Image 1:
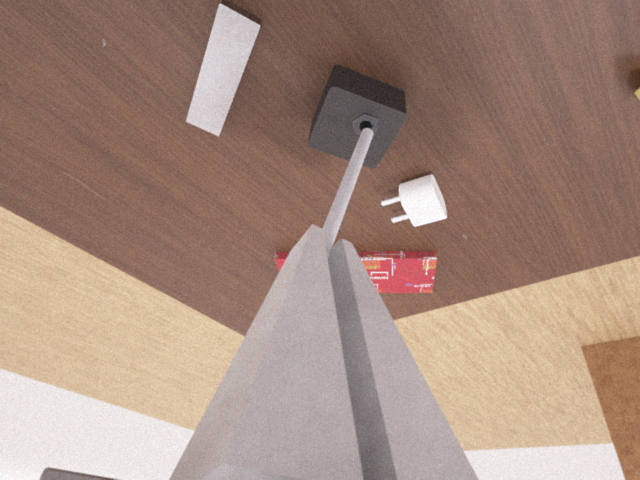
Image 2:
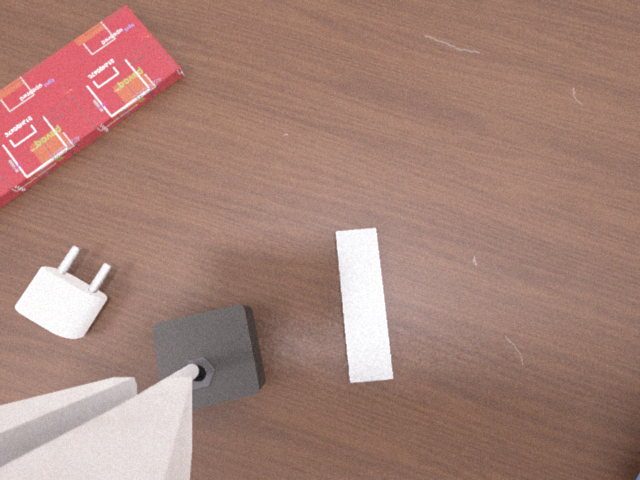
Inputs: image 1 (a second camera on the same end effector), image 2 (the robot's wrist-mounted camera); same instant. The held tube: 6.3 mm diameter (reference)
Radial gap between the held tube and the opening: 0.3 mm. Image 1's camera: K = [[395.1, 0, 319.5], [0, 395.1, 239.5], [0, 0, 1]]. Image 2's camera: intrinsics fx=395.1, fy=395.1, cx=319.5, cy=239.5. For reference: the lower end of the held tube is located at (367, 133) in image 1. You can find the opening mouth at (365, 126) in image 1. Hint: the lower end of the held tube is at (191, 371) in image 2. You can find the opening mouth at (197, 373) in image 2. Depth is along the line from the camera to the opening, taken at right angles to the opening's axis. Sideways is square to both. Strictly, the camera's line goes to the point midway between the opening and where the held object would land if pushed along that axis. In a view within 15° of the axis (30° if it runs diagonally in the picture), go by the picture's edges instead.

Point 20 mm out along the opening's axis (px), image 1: (364, 150)
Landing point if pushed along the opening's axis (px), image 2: (193, 370)
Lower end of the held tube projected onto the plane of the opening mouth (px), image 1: (367, 130)
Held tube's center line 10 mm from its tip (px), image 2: (188, 373)
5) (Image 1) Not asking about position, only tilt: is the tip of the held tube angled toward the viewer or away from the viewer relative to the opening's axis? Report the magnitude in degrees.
4 degrees away
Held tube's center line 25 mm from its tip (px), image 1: (357, 160)
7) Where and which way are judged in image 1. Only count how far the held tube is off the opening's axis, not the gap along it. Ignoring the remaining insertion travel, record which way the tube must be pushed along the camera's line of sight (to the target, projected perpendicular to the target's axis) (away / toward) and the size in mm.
Toward, 2.3 mm
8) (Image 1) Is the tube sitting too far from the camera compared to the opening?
Yes
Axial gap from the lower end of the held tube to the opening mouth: 2.6 mm
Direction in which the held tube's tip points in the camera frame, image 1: [0.28, -0.71, 0.65]
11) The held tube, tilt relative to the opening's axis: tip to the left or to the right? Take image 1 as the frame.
Right
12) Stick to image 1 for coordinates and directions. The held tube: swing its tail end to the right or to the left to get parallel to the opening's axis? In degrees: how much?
11 degrees right
